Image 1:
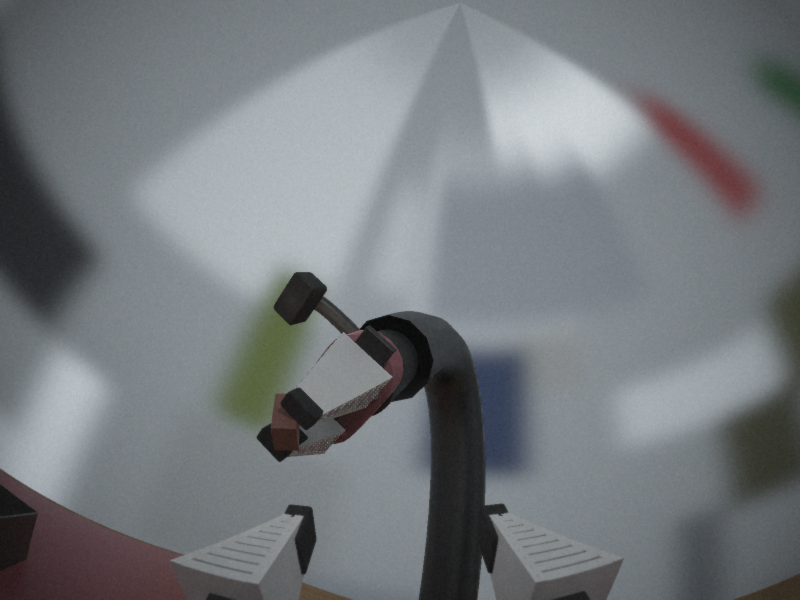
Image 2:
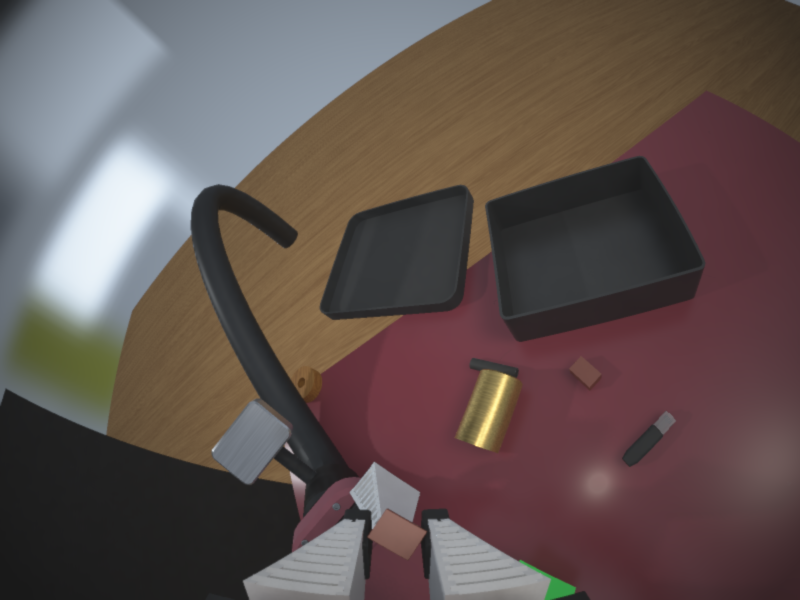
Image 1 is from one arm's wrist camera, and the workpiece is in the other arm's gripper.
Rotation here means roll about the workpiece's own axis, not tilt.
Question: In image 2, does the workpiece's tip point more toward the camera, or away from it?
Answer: Away

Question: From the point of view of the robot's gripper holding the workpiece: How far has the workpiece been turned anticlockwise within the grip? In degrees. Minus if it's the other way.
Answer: -32

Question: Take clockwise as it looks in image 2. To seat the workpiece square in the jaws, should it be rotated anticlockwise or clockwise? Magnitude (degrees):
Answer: 32° anticlockwise

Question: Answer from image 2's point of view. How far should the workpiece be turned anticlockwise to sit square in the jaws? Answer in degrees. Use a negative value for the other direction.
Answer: 32

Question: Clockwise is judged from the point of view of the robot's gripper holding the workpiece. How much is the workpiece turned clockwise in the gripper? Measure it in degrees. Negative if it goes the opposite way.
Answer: 32
